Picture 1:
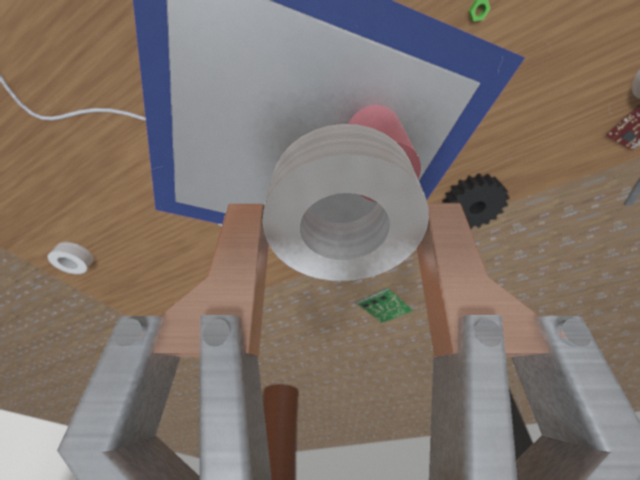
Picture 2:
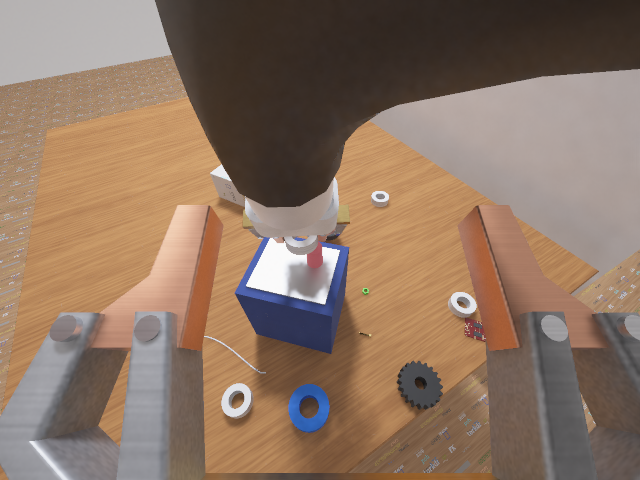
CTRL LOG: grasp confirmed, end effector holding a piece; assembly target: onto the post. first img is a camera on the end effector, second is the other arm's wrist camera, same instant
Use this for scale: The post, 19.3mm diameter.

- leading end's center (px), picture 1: x=341, y=193
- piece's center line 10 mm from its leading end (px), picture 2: x=301, y=236
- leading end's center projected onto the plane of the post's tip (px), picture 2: x=302, y=247
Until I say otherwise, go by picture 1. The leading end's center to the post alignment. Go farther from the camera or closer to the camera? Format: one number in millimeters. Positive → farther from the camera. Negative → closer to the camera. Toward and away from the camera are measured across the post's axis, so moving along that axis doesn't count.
4
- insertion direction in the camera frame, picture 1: [0.00, -0.69, 0.73]
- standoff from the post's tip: 10 mm
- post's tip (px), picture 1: x=386, y=174
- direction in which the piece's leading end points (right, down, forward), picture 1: [0.01, -0.69, 0.72]
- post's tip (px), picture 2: x=314, y=247
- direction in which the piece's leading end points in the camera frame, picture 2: [0.04, 0.64, 0.77]
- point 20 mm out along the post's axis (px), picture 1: x=400, y=219
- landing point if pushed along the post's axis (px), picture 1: x=339, y=174
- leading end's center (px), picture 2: x=301, y=242
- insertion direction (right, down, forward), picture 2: [0.03, 0.65, 0.76]
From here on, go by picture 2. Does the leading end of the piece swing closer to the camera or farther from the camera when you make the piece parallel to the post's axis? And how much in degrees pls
closer, 1 deg
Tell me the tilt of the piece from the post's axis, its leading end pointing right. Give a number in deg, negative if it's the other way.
1
